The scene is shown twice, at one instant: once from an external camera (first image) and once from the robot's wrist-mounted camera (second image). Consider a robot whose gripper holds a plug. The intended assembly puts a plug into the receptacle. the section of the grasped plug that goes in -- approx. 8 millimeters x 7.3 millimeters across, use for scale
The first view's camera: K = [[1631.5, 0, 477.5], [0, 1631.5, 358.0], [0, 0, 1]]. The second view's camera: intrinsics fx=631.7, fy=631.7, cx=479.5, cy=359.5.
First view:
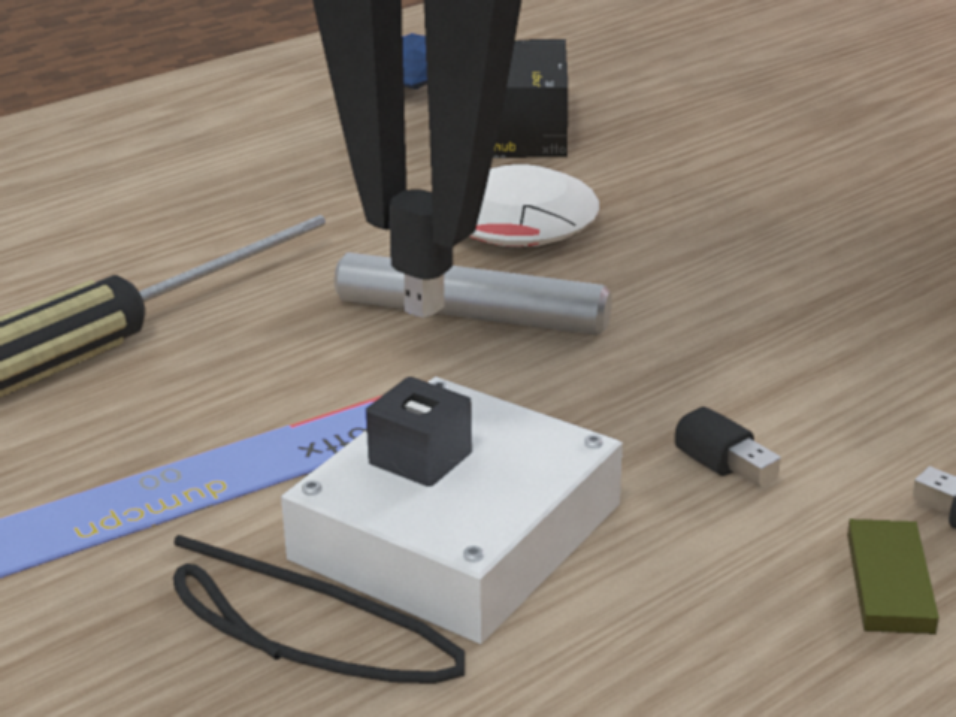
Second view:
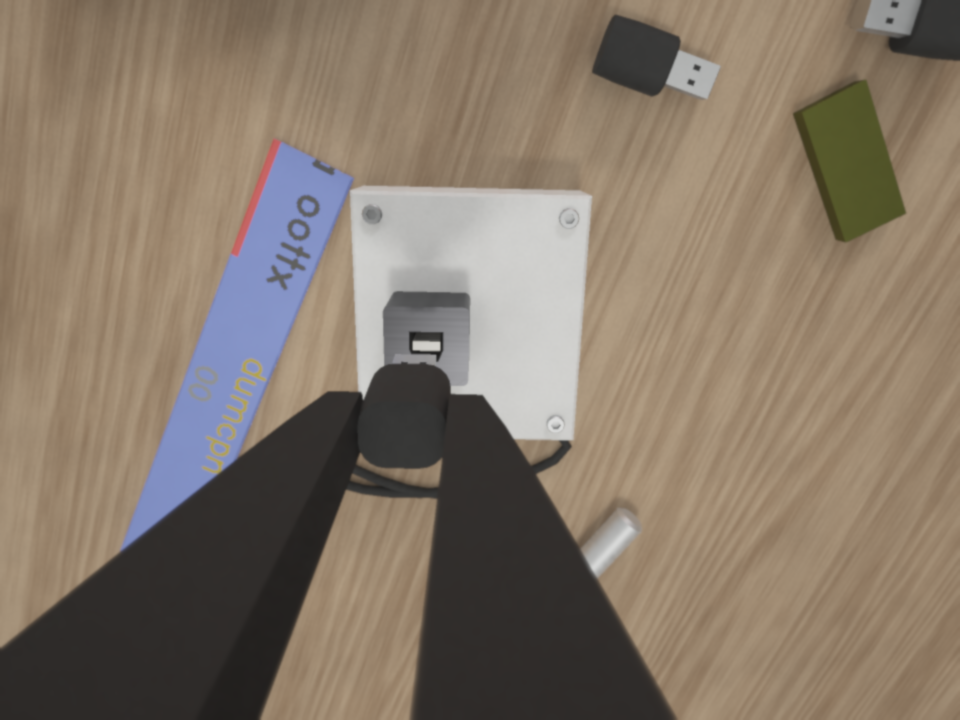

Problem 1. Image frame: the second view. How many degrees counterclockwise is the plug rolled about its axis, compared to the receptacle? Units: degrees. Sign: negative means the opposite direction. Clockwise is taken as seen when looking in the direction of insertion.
-0.2
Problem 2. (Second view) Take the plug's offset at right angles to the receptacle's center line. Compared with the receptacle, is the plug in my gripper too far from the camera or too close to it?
It's too close to the camera.
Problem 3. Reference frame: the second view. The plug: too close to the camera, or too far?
Too close
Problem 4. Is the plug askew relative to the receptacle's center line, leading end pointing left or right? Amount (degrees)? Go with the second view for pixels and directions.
1.3° left
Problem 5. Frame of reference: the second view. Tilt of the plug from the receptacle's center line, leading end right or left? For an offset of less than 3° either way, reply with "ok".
ok
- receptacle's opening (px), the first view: (418, 404)
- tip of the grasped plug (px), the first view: (422, 309)
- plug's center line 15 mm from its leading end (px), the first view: (421, 255)
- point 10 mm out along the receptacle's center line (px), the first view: (417, 370)
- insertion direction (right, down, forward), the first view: [0.01, 0.85, 0.52]
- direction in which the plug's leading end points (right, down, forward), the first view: [0.00, 0.85, 0.53]
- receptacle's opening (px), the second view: (426, 347)
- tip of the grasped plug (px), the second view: (415, 371)
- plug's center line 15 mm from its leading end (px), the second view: (409, 400)
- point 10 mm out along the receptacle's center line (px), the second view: (422, 360)
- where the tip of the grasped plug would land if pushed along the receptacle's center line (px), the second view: (426, 334)
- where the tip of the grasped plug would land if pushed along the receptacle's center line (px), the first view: (425, 398)
